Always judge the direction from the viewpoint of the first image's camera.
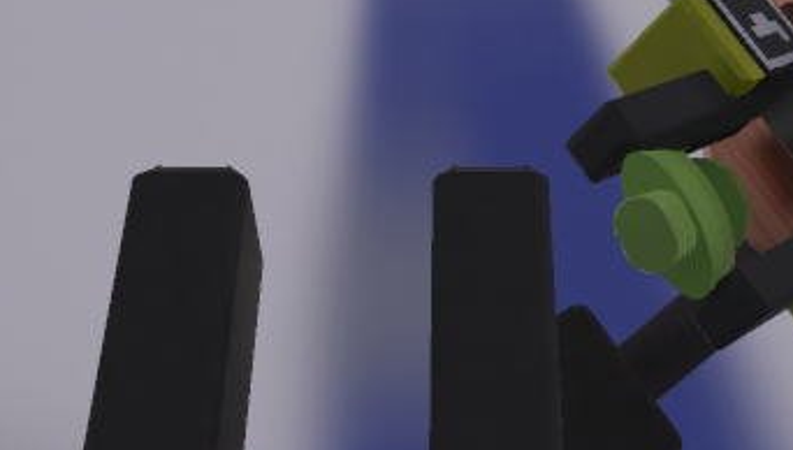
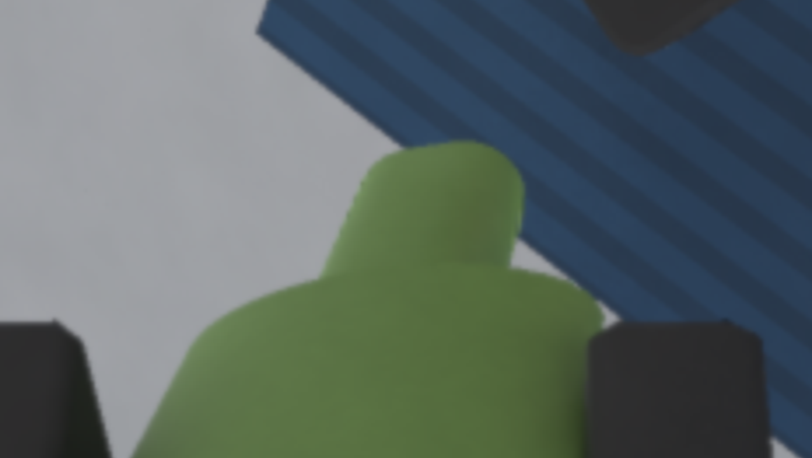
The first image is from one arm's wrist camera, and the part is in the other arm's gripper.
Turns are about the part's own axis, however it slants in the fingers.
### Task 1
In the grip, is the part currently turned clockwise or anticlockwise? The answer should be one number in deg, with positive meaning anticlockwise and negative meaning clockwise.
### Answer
-11
